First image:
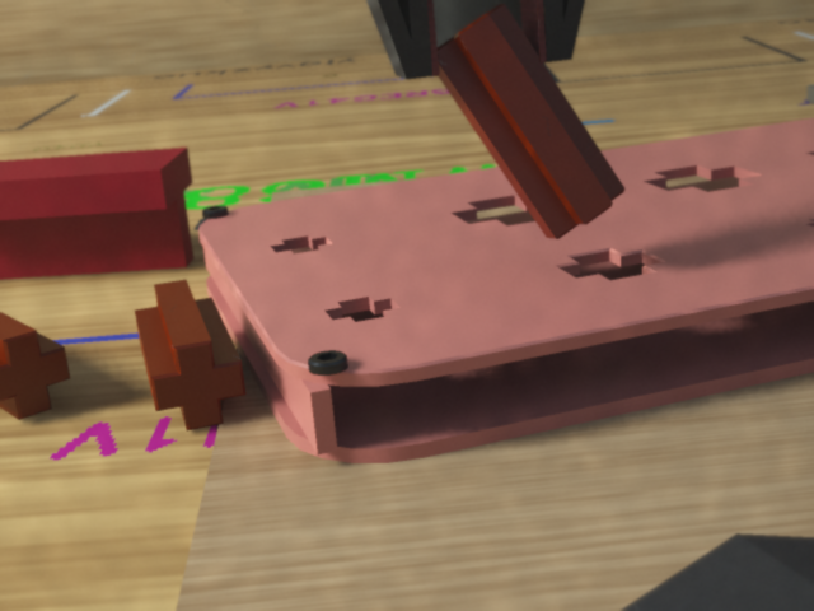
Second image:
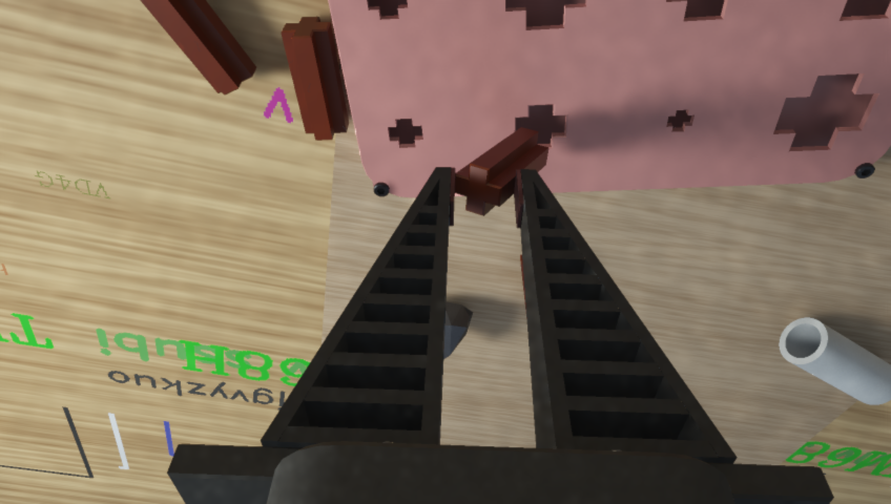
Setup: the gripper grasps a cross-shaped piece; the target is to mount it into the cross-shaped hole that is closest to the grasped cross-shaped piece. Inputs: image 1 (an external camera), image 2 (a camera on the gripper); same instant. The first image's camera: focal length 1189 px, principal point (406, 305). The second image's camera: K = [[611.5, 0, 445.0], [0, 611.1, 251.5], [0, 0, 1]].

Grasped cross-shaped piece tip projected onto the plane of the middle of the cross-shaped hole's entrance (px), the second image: (525, 133)
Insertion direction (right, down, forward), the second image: [0.03, -0.70, 0.71]
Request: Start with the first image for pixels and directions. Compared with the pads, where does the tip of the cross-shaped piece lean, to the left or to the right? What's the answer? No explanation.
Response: Right
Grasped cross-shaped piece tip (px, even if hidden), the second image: (527, 150)
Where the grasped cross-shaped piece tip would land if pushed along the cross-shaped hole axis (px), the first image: (589, 271)
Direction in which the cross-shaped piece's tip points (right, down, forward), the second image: [0.48, -0.43, 0.77]
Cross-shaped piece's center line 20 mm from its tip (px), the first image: (521, 117)
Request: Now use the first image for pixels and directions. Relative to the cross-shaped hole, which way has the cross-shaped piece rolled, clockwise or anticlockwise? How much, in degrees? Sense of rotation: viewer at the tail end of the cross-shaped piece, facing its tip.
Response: Clockwise, 4.9°
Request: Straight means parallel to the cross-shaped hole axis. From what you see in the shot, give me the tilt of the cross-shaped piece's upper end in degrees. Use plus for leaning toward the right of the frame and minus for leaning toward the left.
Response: -30.5°
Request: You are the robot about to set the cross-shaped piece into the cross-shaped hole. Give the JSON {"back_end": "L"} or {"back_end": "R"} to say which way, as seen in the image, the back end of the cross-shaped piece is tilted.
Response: {"back_end": "L"}
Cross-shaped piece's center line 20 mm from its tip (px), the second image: (501, 170)
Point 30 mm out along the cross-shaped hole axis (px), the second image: (548, 183)
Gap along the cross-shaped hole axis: 9.9 mm
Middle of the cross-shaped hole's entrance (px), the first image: (610, 263)
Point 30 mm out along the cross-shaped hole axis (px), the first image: (604, 91)
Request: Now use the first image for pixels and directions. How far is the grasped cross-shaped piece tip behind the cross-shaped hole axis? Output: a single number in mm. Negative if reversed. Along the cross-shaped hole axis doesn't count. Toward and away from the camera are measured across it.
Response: -4.0
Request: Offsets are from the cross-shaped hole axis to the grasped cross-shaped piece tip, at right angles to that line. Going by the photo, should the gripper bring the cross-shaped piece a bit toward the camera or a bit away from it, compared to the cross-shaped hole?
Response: A bit away from the camera, 4.0 mm.
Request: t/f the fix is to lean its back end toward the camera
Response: true
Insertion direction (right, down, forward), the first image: [0.09, 0.94, 0.32]
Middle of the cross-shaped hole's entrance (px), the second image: (540, 127)
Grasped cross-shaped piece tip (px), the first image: (586, 215)
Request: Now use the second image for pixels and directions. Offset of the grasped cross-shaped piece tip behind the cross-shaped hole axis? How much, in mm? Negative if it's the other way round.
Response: 1.3
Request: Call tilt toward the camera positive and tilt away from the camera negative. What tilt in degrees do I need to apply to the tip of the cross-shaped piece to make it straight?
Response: +20.5°
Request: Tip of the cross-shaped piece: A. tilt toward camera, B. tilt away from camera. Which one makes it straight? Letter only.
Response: A
